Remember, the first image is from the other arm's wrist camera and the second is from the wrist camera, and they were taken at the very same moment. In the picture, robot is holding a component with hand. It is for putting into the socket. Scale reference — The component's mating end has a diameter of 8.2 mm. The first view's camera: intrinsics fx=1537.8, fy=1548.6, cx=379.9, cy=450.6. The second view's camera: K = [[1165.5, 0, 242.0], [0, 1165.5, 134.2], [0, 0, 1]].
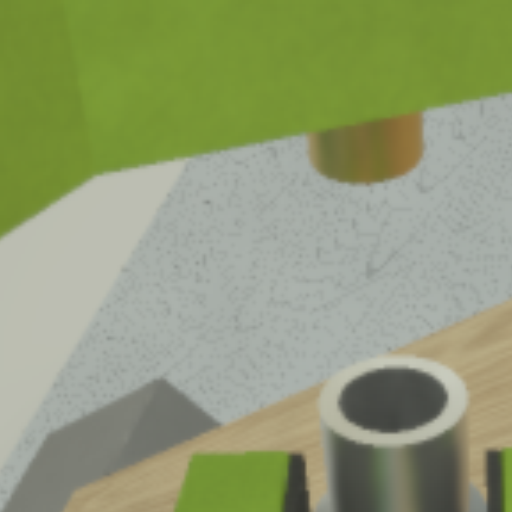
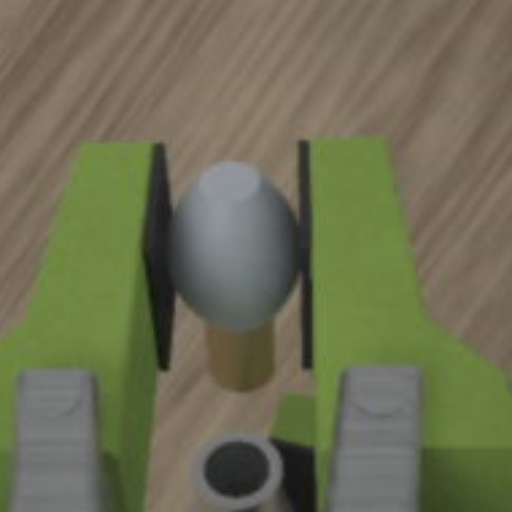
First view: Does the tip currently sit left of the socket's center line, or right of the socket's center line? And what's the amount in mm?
0.8 mm left
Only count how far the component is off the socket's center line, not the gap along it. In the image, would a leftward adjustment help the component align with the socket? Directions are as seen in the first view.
No
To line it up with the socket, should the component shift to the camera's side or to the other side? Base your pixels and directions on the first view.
the other side
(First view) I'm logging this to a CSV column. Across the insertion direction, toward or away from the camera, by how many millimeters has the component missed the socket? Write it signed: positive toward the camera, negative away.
2.0
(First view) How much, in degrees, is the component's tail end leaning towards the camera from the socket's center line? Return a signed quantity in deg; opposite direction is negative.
0
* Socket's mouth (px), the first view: [392, 399]
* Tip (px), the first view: [366, 156]
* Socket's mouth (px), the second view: [236, 468]
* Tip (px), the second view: [242, 366]
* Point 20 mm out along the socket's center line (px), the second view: [228, 373]
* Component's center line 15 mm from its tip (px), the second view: [236, 280]
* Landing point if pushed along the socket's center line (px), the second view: [250, 476]
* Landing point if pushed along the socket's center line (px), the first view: [384, 414]
